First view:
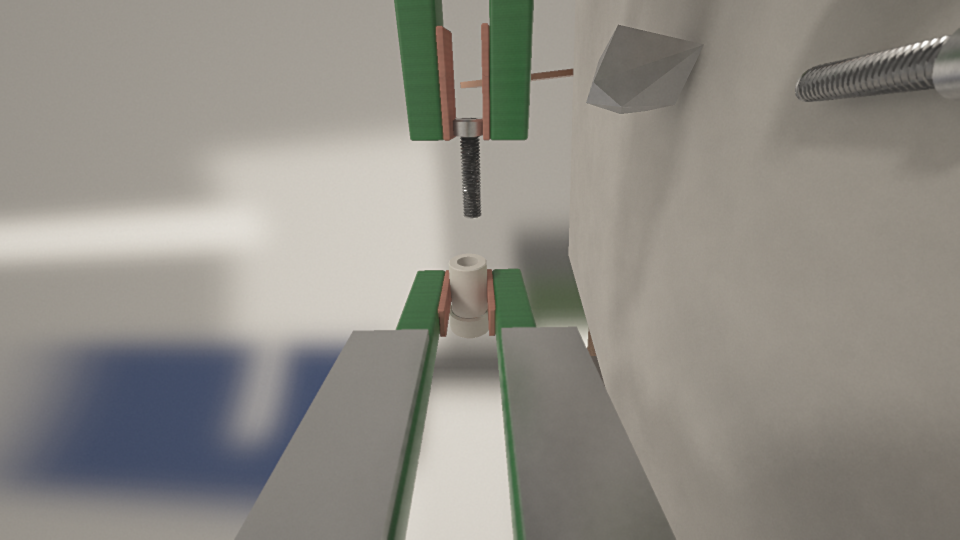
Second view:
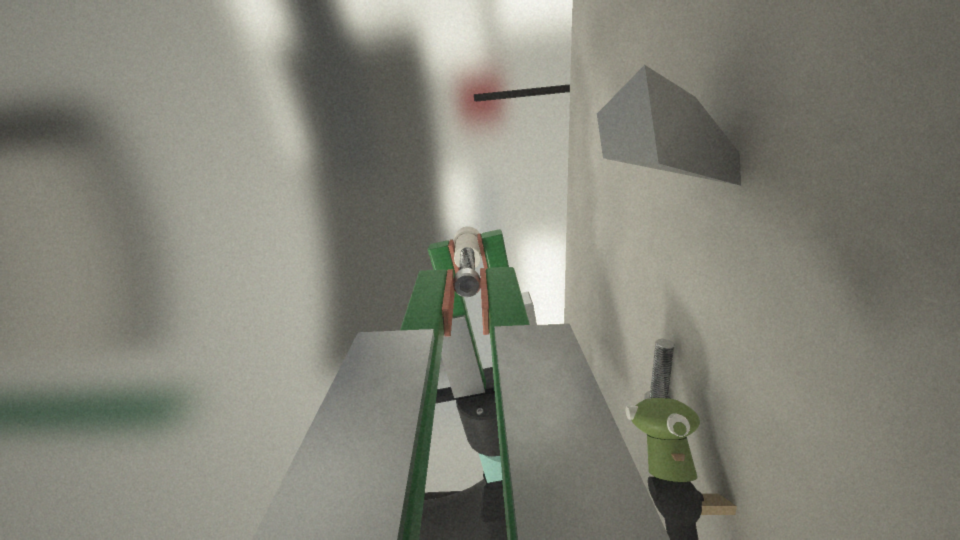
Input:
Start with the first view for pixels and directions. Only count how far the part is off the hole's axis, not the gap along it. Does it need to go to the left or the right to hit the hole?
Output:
left

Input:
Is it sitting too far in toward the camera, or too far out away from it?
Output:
Too far out away from it

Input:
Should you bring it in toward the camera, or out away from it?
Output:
In toward the camera

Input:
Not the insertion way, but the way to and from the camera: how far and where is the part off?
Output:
10.3 mm too far from the camera
